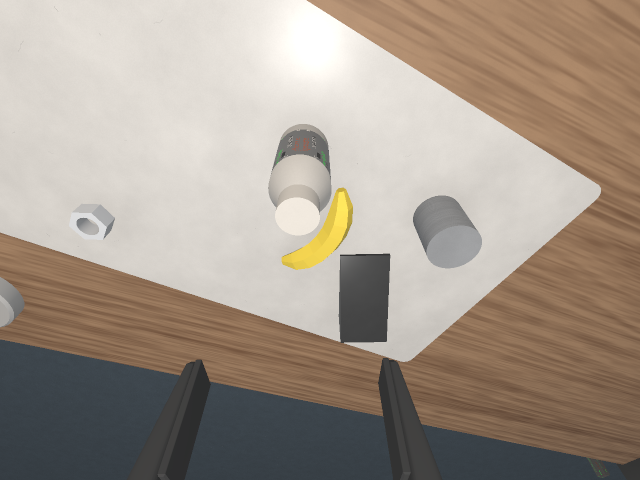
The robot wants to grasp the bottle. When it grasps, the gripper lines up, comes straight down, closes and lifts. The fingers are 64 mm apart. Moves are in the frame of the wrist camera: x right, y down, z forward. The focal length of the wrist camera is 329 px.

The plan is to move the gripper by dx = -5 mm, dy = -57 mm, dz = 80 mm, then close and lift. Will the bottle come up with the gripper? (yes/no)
no

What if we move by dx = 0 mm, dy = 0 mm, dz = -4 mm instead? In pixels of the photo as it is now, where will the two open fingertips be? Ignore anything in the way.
(203, 375) and (381, 374)

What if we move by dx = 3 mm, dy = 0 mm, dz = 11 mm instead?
(224, 360) and (383, 359)

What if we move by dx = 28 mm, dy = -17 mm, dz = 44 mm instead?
(292, 301) and (419, 300)
